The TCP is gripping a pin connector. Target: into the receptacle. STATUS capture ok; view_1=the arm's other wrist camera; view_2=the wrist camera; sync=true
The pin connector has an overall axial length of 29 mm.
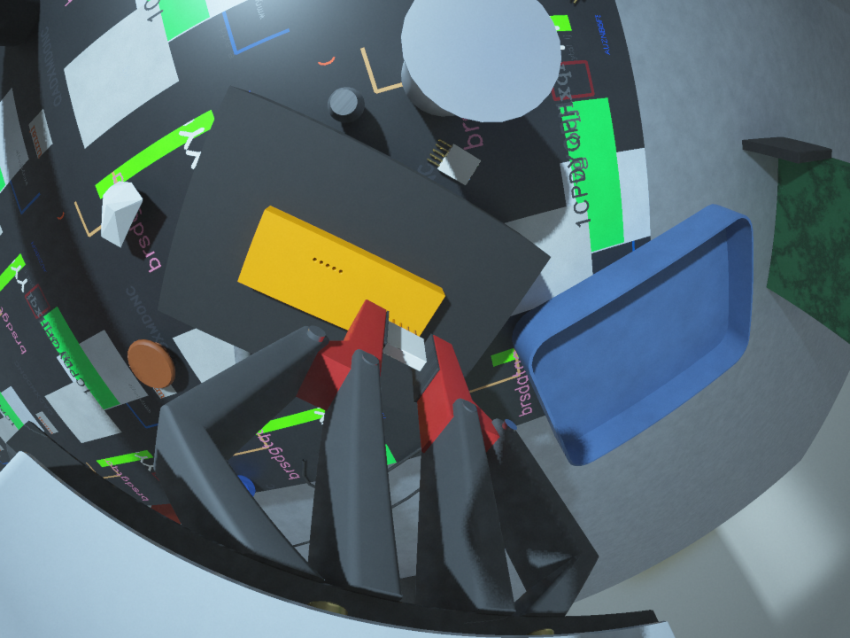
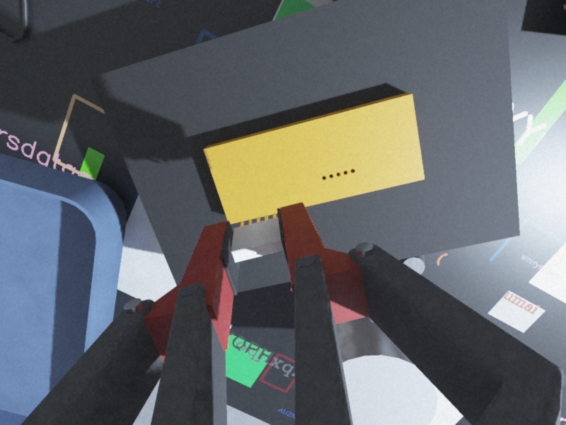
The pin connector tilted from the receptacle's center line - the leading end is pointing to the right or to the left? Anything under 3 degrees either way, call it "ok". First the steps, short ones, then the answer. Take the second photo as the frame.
Leading end at (258, 218)
20 mm back along its center line: (258, 239)
If it were straight, that would be at (251, 238)
The difference has a component of 6.9 px to the right
At about 2.7 px/mm, that's 6.9 / 2.7 = 2.6 mm
Its rear end leans asin(2.6 / 20) = 7° that way, so its leading end points to the left
=> left
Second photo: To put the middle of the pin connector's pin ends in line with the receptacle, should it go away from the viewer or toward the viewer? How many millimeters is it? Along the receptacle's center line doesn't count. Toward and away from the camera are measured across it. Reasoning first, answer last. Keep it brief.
The second photo: leading end at (258, 218), receptacle at (338, 174)
The first photo: leading end at (400, 324), receptacle at (327, 265)
Let g be the gap along the axis, d the offset away from the second photo's camera, and s the offset to the right in the second photo
s ≈ -34.5 mm
In the second photo it looks 8.0 mm out along the axis: 0.27 g + 0.9 d + 0.34 s = 8.0
In the first photo it looks 14.4 mm out along the axis: 0.35 g - 0.84 d - 0.4 s = 14.4
Solving: g = 31.6 mm, d = 12.4 mm
=> 12.4 mm toward
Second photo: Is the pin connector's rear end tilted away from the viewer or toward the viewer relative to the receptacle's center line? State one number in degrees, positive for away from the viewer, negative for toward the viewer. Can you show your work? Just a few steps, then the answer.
Leading end at (258, 218)
20 mm back along its center line: (258, 239)
If it were straight, that would be at (251, 238)
The difference has a component of 1.0 px away from the viewer
At about 2.47 px/mm, that's 1.0 / 2.47 = 0.4 mm
Its rear end leans asin(0.4 / 20) = 1° that way, so its leading end points toward the viewer
=> +1
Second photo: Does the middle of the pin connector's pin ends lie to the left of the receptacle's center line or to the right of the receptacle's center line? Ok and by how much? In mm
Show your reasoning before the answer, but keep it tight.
Leading end at (258, 218), receptacle at (338, 174)
Gap along the axis ≈ 31.3 mm
Pushed straight in, it lands at (266, 195)
Its miss has a component of 70.7 px to the left
Scale that way ≈ 2.05 px/mm
Offset = 70.7 / 2.05 = 34.5 mm
=> 34.5 mm left
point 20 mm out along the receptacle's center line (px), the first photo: (323, 281)
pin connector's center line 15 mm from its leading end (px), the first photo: (400, 339)
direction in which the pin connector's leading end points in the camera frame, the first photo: [-0.06, -0.38, 0.92]
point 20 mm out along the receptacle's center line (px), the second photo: (341, 186)
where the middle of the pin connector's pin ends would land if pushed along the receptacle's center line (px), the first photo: (395, 293)
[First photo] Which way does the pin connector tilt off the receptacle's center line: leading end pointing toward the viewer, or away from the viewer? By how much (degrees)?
6 degrees away
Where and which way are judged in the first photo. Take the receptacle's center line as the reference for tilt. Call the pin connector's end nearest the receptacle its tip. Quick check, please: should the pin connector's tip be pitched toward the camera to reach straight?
Yes
